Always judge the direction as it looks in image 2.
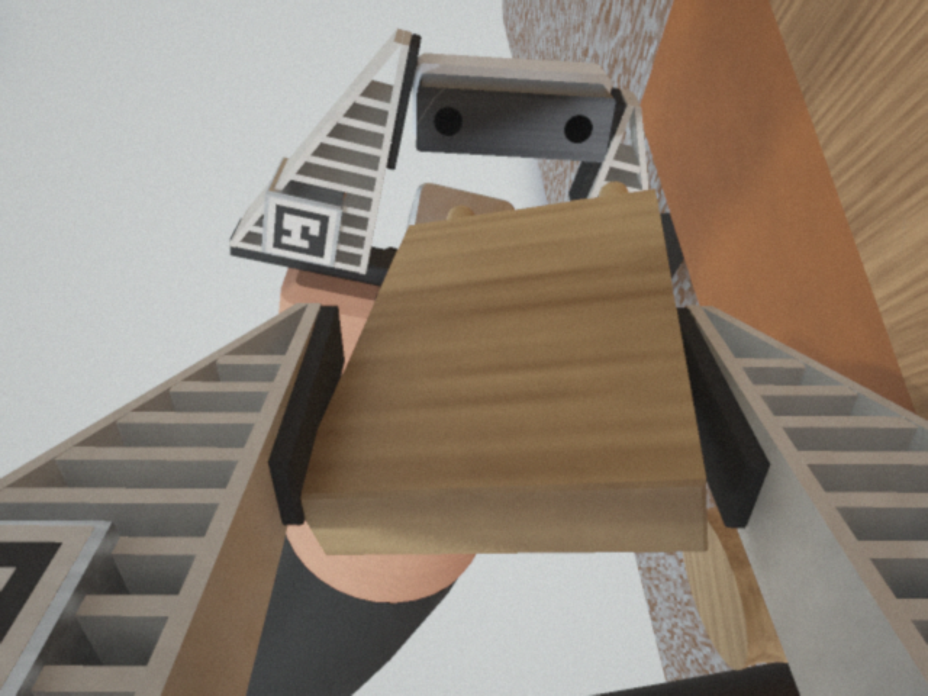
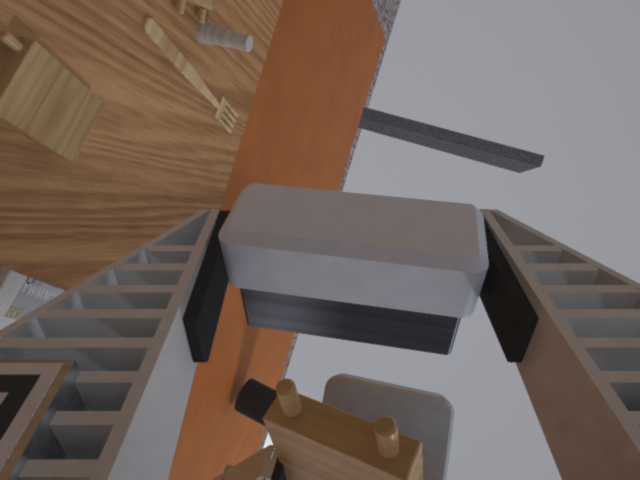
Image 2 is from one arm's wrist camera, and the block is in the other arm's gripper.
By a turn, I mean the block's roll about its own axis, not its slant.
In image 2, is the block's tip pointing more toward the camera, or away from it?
Toward
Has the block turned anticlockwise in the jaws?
No
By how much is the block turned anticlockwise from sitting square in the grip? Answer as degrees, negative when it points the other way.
-14
